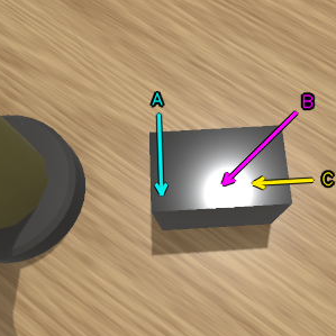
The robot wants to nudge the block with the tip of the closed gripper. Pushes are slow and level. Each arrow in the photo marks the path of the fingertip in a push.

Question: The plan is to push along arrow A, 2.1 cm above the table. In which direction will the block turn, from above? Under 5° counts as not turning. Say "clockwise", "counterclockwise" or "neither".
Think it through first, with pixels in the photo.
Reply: The push goes from (158, 114) to (161, 194).
In the photo, it goes mostly down.
The center of mass is at (216, 182).
The push's line passes left of the center of mass.
Pushing down, left of the center of mass, turns it counterclockwise.
Answer: counterclockwise
